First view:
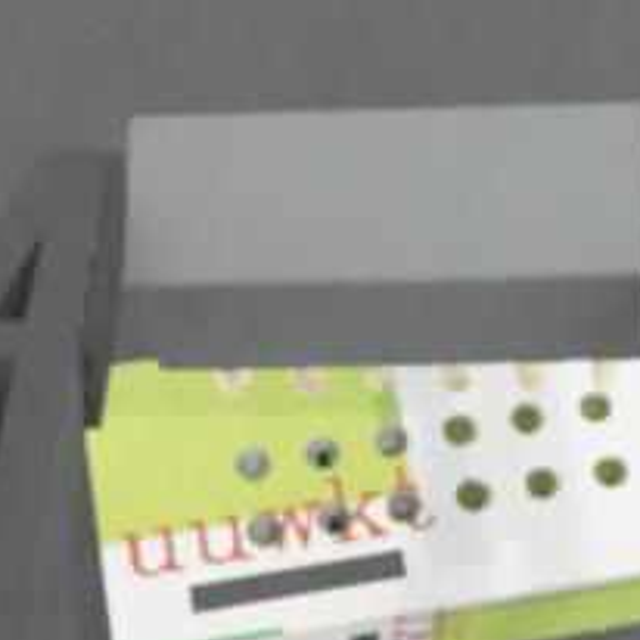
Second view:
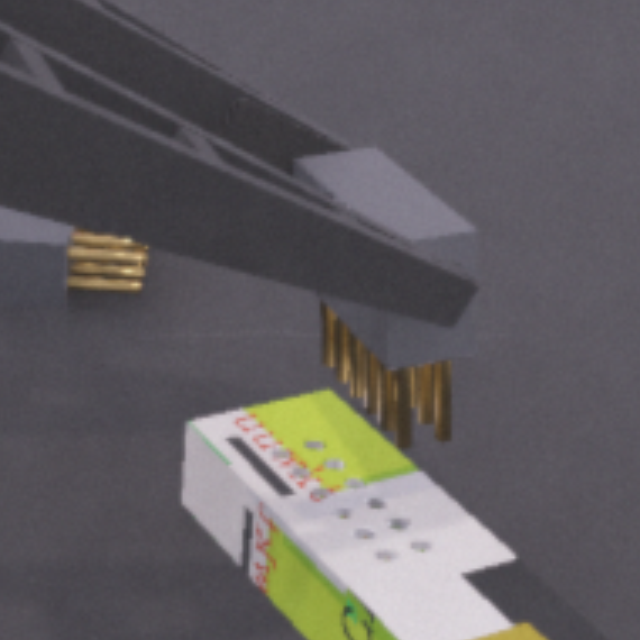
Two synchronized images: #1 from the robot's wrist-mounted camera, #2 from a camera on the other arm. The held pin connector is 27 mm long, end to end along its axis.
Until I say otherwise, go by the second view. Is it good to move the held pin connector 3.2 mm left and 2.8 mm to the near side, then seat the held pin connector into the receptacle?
No. Tilt the held pin connector's top 6 degrees right and 4 degrees to the near side, pivoting on its bottom. Turn it 11 degrees counterclockwise, as seen from its top. Then make that move, and guide it straight in.
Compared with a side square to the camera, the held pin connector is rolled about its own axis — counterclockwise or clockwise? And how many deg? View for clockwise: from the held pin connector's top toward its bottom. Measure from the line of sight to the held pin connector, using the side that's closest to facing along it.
21 degrees counterclockwise
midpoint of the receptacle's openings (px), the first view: (432, 466)
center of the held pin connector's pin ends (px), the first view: (420, 343)
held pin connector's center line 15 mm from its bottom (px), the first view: (401, 266)
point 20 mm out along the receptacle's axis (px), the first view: (440, 358)
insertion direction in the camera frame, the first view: [-0.03, 0.49, 0.87]
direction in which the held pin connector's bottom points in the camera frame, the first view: [0.07, 0.43, 0.90]
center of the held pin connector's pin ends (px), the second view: (384, 399)
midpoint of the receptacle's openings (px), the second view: (348, 496)
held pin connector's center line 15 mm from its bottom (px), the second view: (382, 287)
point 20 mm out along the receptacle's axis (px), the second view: (362, 356)
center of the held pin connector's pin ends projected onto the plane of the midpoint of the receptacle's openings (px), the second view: (375, 487)
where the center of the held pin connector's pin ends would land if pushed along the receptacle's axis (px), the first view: (415, 413)
